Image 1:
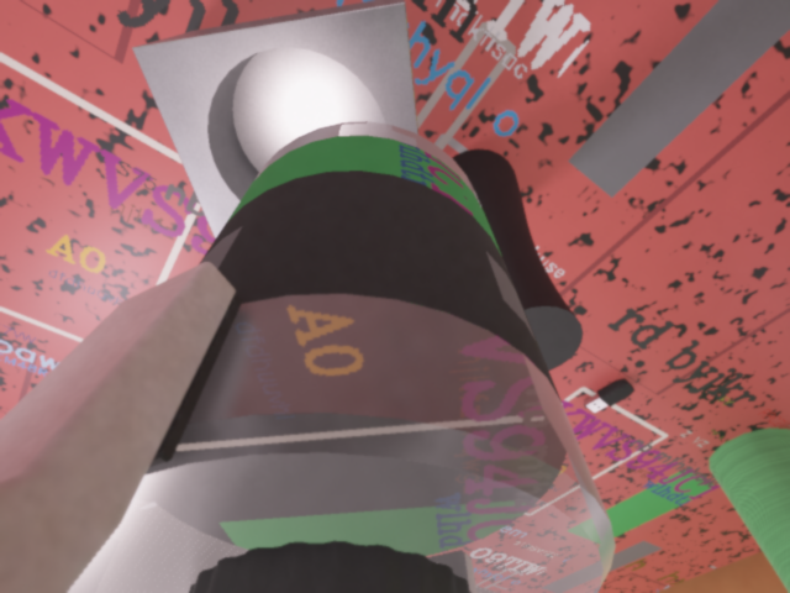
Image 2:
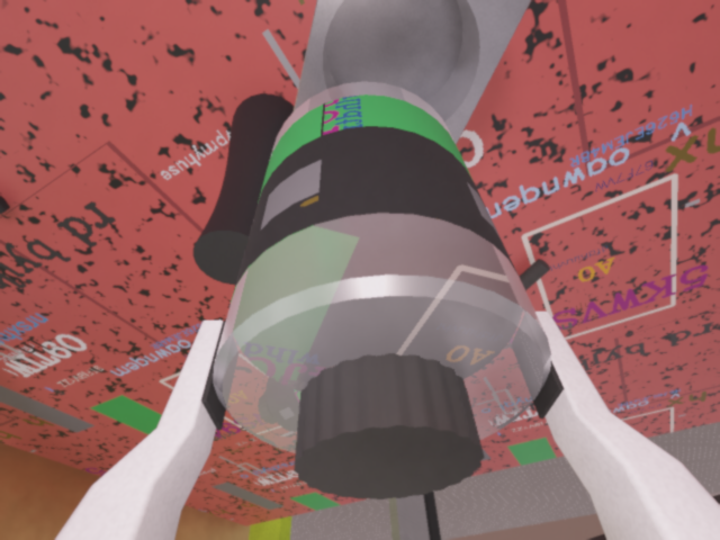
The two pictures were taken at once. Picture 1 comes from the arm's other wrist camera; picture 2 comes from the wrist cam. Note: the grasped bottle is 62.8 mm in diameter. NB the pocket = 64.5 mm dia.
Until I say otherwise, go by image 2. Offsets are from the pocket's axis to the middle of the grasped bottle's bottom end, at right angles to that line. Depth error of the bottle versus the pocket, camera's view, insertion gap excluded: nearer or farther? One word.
farther
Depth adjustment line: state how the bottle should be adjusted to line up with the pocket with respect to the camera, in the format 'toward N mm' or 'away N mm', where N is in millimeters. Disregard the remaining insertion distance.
toward 14.9 mm
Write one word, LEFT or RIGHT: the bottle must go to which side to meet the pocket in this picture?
RIGHT
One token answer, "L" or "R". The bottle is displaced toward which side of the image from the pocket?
L
